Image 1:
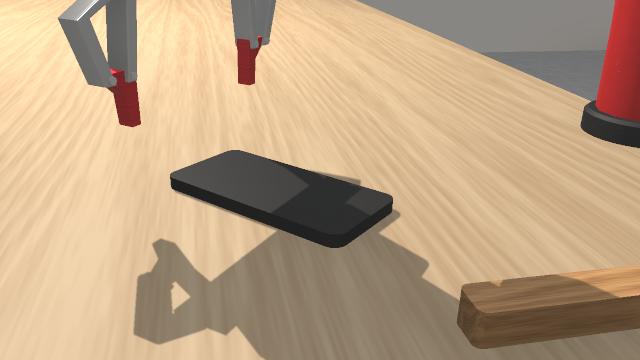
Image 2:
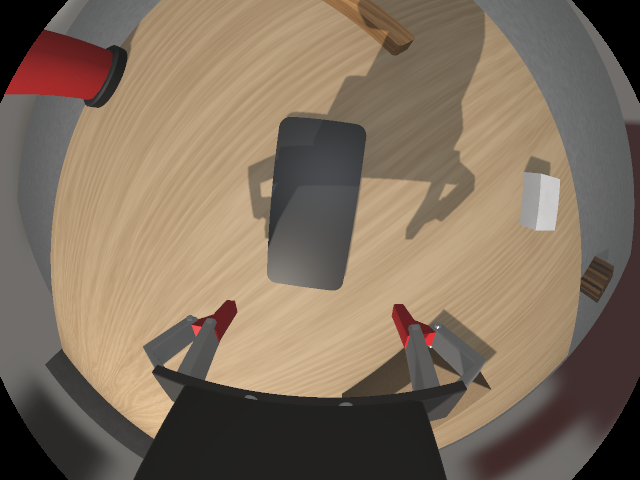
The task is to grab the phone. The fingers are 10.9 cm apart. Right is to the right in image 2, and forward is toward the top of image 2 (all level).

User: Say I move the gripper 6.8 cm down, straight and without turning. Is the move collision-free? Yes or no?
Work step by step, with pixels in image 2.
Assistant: Path of the gripper's tip: (312, 311) to (317, 269)
Height above the table: 5.6 cm to -1.3 cm
After 5.6 cm, a finger hits the table at (377, 270).
Answer: No

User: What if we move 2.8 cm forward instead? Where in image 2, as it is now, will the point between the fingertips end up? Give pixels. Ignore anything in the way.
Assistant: (311, 273)

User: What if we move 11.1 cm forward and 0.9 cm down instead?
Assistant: (312, 133)

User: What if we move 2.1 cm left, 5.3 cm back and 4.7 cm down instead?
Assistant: (295, 326)

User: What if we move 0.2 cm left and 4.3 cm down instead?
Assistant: (313, 281)

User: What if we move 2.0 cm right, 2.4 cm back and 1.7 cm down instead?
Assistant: (339, 323)
